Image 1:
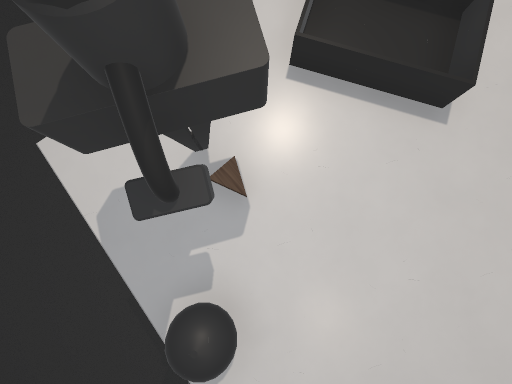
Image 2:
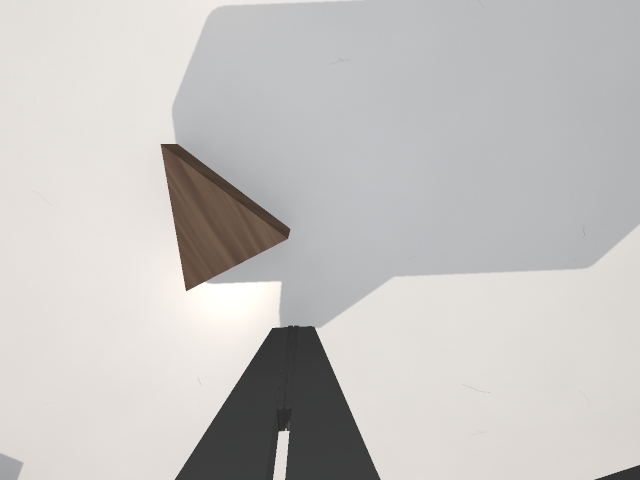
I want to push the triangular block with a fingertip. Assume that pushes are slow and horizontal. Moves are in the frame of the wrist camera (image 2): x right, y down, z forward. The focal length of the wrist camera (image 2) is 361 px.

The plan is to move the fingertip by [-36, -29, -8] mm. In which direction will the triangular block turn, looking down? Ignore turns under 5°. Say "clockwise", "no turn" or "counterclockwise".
clockwise

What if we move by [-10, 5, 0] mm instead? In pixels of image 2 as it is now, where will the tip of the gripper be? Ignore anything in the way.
[266, 347]

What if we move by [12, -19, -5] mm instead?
[327, 283]

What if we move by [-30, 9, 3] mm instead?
[214, 355]
